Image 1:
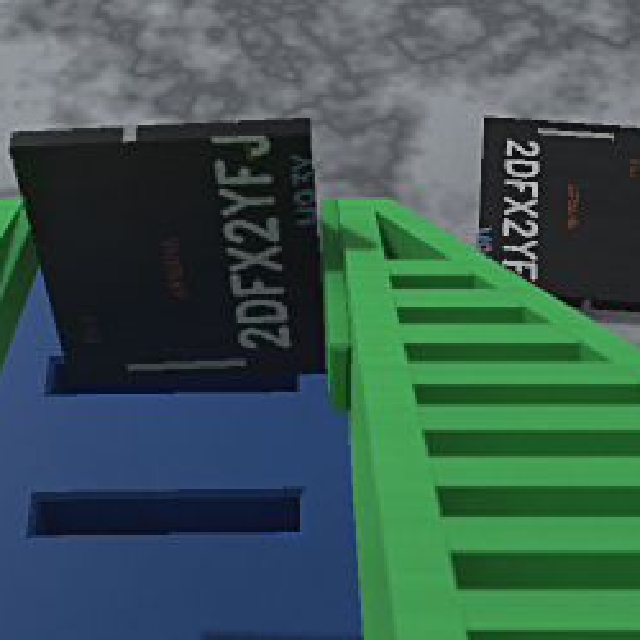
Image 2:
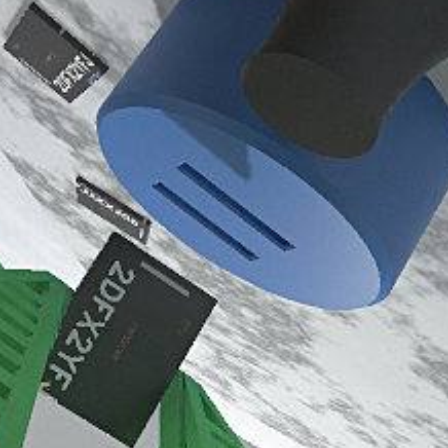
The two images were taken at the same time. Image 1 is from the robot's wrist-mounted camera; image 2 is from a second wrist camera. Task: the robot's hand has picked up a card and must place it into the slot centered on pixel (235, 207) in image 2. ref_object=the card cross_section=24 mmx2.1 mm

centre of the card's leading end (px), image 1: (200, 370)
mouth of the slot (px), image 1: (167, 512)
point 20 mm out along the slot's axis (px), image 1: (151, 393)
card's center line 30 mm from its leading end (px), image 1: (162, 149)
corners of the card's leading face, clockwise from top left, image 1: (73, 366), (328, 356), (329, 374), (71, 385)
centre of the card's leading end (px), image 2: (165, 266)
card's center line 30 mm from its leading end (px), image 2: (81, 404)
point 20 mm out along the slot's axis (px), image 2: (179, 293)
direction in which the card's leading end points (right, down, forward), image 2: [0.50, -0.83, 0.25]
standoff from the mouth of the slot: 15.9 mm
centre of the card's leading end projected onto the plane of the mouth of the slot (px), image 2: (209, 200)
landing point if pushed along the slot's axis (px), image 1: (209, 465)

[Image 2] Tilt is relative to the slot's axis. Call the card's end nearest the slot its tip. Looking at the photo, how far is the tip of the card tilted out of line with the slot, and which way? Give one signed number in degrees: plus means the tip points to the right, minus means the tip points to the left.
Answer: -2°

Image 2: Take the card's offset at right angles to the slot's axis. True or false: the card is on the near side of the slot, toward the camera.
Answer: False

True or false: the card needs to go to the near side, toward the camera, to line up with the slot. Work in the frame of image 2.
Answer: True

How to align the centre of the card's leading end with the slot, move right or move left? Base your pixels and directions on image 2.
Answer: right

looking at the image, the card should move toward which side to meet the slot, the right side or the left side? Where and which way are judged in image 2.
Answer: the right side

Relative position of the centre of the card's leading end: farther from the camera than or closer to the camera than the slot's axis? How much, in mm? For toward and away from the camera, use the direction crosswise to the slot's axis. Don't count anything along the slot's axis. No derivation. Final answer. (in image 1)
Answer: farther, 4.7 mm

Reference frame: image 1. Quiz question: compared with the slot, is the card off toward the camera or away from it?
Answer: Away from it
